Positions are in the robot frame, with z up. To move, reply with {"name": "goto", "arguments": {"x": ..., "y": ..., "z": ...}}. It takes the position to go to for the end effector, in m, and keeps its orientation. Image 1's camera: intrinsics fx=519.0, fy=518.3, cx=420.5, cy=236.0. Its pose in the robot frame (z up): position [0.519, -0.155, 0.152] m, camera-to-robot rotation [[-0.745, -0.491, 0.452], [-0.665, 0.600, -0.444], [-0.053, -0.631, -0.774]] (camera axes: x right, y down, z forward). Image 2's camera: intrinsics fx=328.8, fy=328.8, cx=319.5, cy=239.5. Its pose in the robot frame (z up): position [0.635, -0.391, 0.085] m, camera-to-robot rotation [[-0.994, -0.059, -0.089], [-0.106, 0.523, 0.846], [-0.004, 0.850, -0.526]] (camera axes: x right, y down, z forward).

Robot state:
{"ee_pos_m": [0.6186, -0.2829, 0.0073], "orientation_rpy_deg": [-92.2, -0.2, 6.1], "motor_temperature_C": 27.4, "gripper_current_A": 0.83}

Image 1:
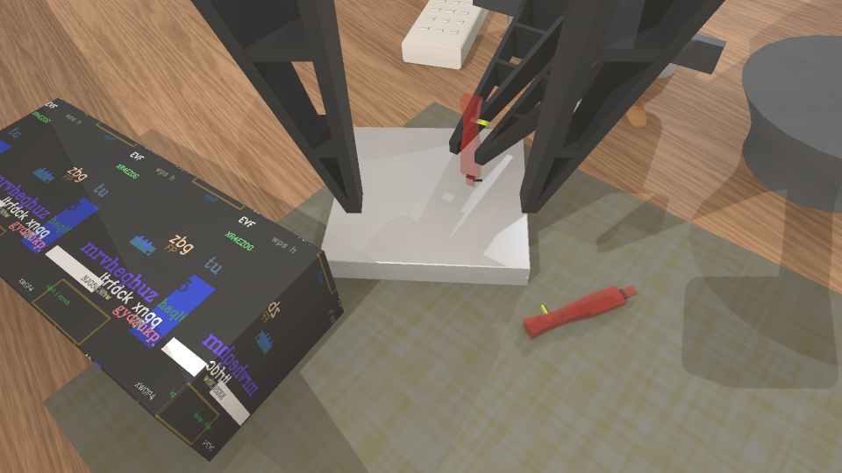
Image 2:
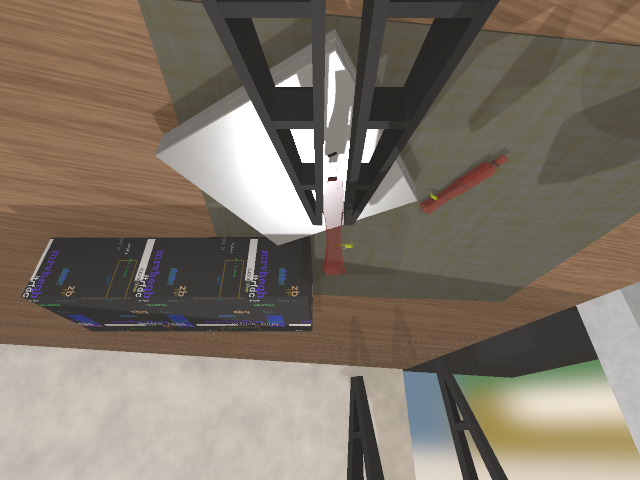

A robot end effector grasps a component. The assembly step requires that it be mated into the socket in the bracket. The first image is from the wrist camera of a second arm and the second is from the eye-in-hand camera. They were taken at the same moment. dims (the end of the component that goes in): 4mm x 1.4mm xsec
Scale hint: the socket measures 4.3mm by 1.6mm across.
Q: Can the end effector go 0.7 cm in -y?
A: {"name": "goto", "arguments": {"x": 0.6186, "y": -0.2899, "z": 0.0073}}
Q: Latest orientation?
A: [-92.2, -0.2, 6.1]
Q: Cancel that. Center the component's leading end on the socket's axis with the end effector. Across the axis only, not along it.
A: {"name": "goto", "arguments": {"x": 0.6195, "y": -0.2892, "z": 0.0073}}
